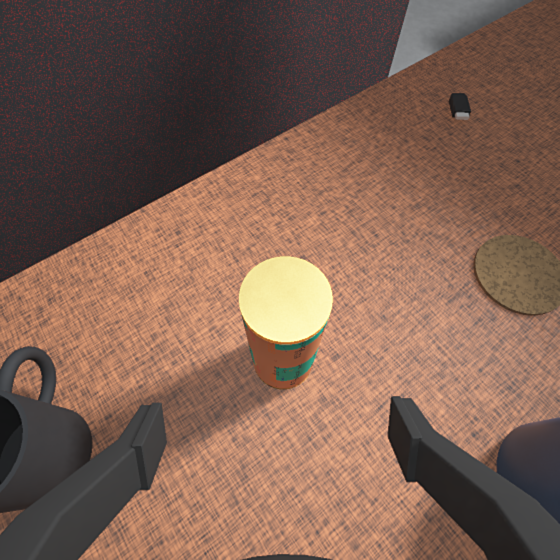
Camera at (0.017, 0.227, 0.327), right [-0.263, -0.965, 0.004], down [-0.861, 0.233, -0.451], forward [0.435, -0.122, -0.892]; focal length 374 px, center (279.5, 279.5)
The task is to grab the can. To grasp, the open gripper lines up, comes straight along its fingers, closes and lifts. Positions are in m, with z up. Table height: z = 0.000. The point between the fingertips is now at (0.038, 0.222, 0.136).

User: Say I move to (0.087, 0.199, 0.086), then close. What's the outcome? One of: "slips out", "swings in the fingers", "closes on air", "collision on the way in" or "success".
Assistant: success

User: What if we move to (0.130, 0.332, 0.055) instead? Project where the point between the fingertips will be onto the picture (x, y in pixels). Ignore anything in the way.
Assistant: (103, 346)

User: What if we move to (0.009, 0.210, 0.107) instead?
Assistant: (313, 476)

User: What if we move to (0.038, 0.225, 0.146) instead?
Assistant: (270, 419)
